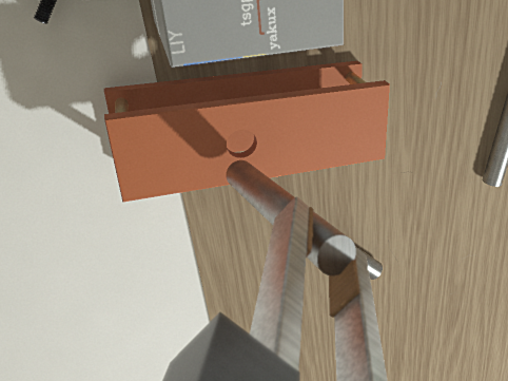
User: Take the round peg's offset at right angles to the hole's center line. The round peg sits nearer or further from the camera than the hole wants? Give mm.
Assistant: Further, 6.8 mm.
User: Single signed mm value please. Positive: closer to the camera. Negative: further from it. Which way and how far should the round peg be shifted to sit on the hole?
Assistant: 6.8
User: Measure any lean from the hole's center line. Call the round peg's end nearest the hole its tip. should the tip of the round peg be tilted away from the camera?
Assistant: no
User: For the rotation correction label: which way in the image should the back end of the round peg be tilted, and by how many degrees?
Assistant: Left, 10°
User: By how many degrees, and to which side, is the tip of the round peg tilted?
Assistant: 10° to the left
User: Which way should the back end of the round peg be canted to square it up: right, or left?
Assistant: It should be canted left.
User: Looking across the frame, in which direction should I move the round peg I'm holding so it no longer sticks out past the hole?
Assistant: To the right.
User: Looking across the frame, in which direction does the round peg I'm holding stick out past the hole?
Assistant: To the left.
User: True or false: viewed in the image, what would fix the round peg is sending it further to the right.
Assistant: True
